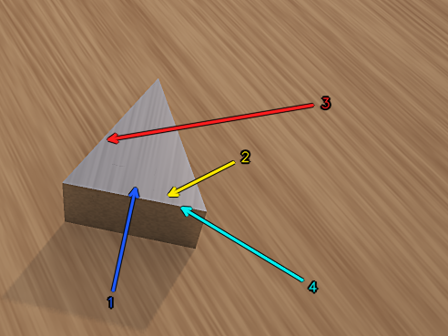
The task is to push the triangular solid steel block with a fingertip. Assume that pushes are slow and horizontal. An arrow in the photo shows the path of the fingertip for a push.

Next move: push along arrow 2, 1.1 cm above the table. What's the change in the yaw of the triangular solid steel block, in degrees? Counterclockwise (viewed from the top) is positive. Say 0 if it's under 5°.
-22
